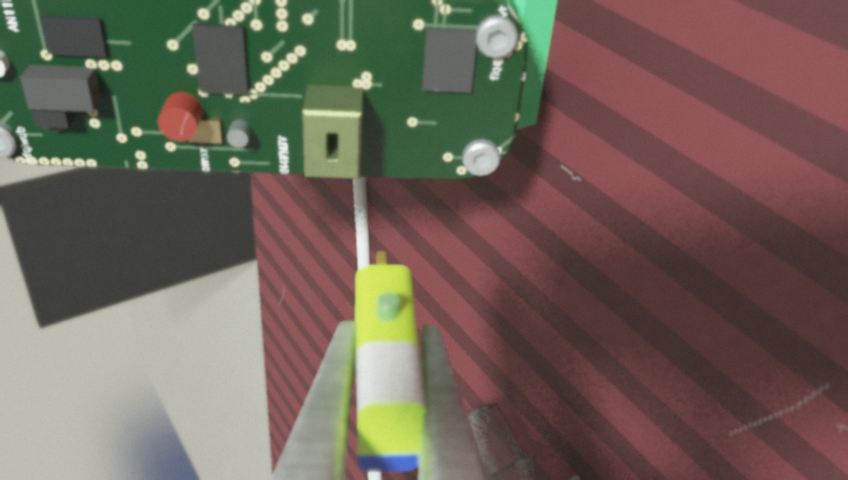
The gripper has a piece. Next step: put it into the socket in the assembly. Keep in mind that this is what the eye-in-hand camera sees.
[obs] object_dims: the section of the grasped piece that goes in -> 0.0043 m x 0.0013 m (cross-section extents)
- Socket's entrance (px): (332, 147)
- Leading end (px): (380, 262)
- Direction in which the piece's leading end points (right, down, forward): [-0.08, -0.63, 0.77]
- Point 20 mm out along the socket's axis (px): (323, 224)

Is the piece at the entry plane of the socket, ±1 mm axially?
No
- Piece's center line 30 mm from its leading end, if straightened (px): (379, 430)
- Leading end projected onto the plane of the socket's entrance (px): (381, 195)

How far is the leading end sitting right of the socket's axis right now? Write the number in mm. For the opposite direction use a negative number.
8

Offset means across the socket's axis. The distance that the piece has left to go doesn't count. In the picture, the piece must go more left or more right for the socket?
More left

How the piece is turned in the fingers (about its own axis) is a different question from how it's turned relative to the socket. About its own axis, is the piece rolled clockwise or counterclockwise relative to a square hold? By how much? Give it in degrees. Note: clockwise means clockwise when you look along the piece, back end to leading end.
Clockwise, 0.1°

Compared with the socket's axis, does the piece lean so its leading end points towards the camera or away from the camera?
Towards

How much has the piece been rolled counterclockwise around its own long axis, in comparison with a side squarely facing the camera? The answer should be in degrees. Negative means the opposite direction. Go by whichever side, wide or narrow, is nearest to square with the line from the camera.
-4.2

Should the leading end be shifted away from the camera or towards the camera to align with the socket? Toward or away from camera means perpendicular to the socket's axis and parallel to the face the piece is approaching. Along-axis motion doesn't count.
Towards

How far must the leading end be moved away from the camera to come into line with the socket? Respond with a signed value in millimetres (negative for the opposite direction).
-8

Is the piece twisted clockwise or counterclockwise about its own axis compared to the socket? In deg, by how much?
Counterclockwise, 0.1°

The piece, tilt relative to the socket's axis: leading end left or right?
Left

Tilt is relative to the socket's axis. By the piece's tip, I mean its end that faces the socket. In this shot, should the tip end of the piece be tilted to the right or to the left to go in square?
It should be tilted to the right.
